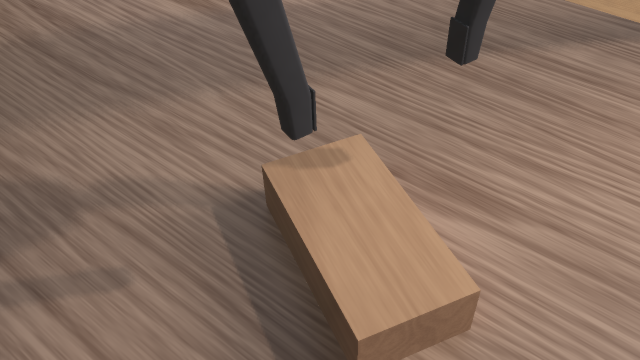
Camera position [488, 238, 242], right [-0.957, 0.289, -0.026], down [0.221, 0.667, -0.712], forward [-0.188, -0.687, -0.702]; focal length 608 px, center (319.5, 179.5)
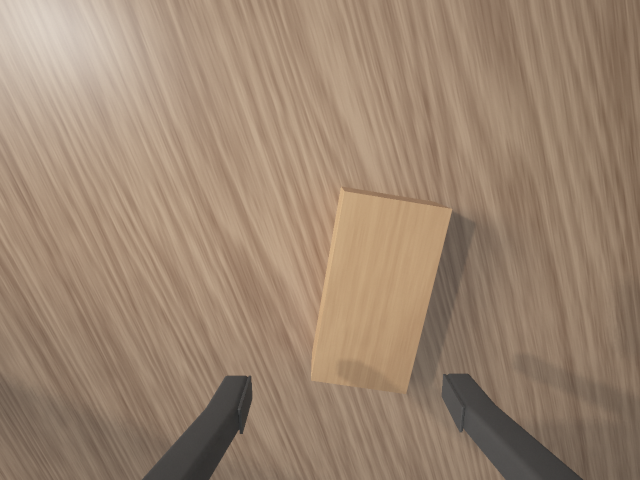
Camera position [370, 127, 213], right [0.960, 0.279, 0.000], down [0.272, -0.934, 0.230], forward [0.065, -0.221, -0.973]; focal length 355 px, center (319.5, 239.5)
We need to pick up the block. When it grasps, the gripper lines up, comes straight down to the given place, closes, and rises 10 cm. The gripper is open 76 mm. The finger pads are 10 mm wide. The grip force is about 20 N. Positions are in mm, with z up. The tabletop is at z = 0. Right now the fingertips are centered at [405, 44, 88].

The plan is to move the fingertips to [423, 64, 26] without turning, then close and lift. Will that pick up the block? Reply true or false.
true

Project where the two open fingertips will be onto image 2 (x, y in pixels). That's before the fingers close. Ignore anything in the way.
[311, 295] and [446, 293]

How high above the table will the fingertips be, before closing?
26 mm
